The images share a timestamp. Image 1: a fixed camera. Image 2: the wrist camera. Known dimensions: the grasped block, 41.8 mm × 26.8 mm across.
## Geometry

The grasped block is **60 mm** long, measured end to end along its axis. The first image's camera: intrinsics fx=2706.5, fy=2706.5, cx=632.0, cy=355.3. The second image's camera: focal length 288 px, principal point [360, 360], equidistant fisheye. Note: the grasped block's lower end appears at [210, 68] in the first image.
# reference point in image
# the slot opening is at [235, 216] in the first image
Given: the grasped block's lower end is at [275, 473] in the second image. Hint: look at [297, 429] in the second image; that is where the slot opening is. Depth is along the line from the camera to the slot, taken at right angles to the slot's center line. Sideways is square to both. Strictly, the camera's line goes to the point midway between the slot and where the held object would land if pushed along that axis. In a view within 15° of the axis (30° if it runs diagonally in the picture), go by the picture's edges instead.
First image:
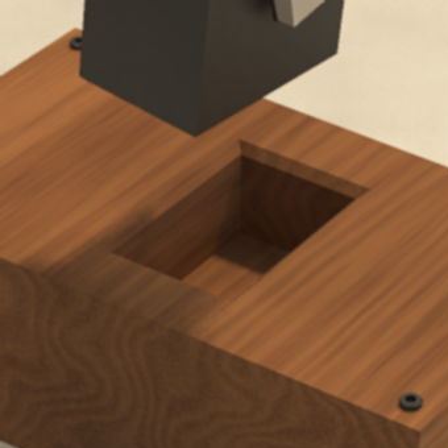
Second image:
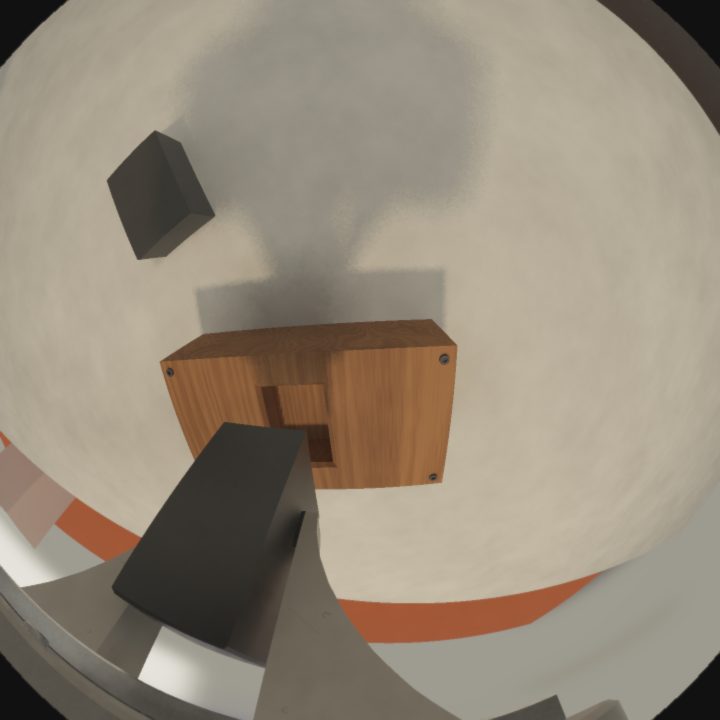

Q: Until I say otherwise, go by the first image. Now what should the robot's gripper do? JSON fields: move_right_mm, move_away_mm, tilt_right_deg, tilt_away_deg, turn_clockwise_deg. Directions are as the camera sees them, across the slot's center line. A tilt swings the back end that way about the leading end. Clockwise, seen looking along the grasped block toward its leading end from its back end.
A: {"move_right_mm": 4.3, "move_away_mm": 5.4, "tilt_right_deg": -6, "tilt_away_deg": 1, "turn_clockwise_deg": -3}
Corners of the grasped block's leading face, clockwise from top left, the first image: [85, 80], [225, 4], [330, 57], [194, 137]
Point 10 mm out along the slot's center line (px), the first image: [235, 173]
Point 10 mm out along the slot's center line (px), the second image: [293, 443]
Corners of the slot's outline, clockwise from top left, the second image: [259, 388], [322, 386], [332, 464], [278, 464]
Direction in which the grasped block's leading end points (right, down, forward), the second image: [0.09, -0.41, 0.91]
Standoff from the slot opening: 36.5 mm
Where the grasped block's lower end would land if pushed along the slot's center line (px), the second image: [295, 416]
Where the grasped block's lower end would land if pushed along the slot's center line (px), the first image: [213, 232]

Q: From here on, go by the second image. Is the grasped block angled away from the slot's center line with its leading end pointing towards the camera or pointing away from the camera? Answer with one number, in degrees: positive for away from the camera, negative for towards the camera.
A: -4.5

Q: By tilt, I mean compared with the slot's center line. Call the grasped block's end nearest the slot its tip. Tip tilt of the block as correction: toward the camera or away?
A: As correction, the tip should be tilted 4.5° away from the camera.
